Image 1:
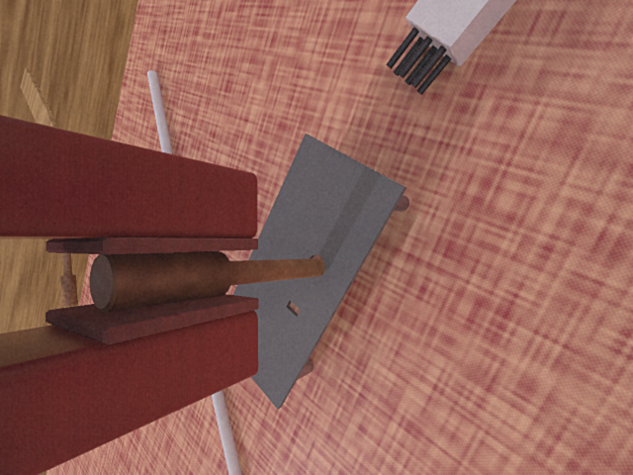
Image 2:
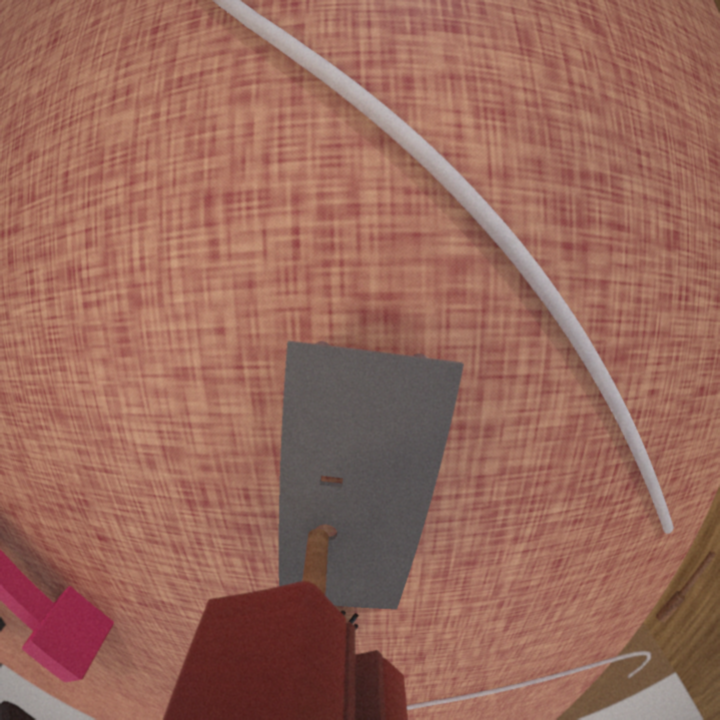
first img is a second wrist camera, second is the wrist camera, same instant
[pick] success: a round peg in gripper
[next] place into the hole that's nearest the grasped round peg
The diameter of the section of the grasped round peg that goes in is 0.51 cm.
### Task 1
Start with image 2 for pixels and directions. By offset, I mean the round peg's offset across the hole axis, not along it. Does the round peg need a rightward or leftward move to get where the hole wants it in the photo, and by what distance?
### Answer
Rightward, 1.7 mm
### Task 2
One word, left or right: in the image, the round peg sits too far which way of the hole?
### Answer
left
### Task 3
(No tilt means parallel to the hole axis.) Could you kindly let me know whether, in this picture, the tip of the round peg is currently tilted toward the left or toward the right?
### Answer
The tip is tilted toward the left.
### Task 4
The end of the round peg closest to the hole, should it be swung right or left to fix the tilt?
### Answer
It should be swung right.
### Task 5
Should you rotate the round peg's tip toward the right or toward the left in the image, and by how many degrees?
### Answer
Toward the right, 2°
